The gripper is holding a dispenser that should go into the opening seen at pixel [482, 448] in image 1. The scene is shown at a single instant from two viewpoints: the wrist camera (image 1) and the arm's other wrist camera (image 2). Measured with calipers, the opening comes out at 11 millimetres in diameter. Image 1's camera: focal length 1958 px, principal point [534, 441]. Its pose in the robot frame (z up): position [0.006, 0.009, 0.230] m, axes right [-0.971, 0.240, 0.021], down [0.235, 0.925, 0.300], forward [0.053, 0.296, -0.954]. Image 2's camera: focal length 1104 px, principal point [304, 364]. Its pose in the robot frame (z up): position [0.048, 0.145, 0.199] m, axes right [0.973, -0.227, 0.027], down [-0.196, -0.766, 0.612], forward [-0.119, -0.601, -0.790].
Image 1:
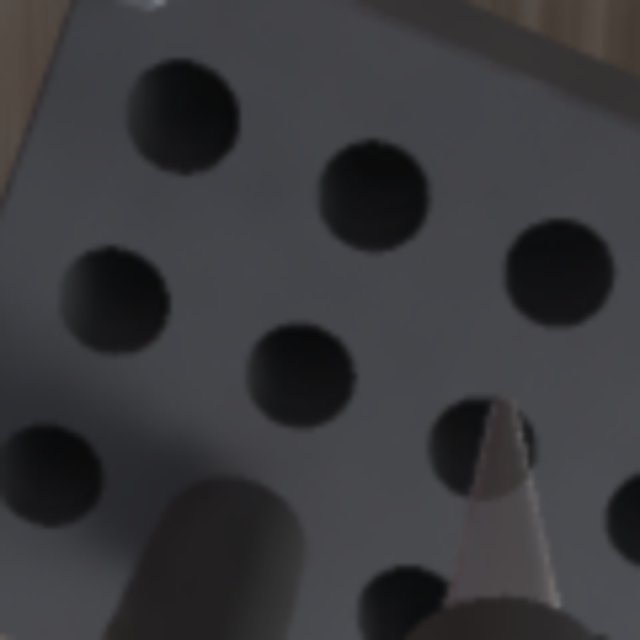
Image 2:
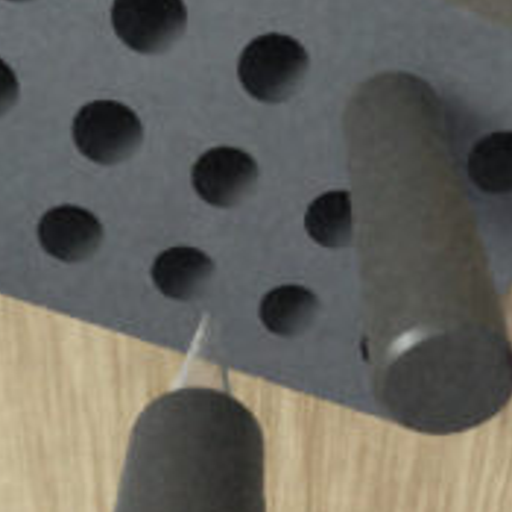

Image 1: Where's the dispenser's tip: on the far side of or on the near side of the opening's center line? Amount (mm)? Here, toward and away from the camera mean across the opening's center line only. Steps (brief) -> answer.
Image 1: tip at [503, 405], opening at [482, 448]
Image 2: tip at [210, 319], opening at [226, 177]
Let g be the gap along the axis, d the offset away from image 1's camera, and s the offset to the right in image 1
s ≈ 2.0 mm
In image 1 it looks -3.8 mm out along the axis: 0.3 g + 0.95 d - 0.02 s = -3.8
In image 2 it looks 20.5 mm out along the axis: 0.47 g - 0.88 d + 0.07 s = 20.5
Solving: g = 22.6 mm, d = -11.1 mm
So: Near side, 11.1 mm
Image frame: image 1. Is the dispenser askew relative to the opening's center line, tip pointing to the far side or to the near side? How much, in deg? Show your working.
Tip at [503, 405]
30 mm back along its center line: [502, 607]
If it were straight, that would be at [506, 522]
The difference has a component of 88.8 px to the far side
At about 12.72 px/mm, that's 88.8 / 12.72 = 7.0 mm
Its rear end leans asin(7.0 / 30) = 13° that way, so its tip points to the near side
So: Near side, 13 deg
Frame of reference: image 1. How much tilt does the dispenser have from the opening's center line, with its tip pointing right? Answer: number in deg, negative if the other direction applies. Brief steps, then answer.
Tip at [503, 405]
30 mm back along its center line: [502, 607]
If it were straight, that would be at [506, 522]
The difference has a component of 3.6 px left
At about 13.61 px/mm, that's 3.6 / 13.61 = 0.3 mm
Its rear end leans asin(0.3 / 30) = 1° that way, so its tip points right
So: 1
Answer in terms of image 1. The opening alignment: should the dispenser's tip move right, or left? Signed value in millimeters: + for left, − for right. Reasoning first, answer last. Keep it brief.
Tip at [503, 405], opening at [482, 448]
Gap along the axis ≈ 22.5 mm
Pushed straight in, it lands at [502, 341]
Its miss has a component of 20.4 px right
Scale that way ≈ 10.09 px/mm
Offset = 20.4 / 10.09 = 2.0 mm
So: 2.0
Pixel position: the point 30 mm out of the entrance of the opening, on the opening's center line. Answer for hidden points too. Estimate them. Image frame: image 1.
[480, 555]
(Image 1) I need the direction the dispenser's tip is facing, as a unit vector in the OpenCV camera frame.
[-0.01, -0.51, 0.86]
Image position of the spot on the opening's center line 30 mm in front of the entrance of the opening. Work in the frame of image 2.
[220, 284]
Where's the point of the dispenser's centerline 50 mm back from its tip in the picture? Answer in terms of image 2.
[192, 496]
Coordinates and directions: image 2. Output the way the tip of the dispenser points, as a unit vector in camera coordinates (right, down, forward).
[-0.04, -0.41, 0.91]
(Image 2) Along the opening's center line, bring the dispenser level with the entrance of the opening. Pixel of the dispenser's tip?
[215, 238]
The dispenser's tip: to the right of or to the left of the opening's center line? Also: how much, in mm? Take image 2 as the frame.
Left, 1.1 mm
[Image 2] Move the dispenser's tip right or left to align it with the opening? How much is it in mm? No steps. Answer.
Right, 1.1 mm
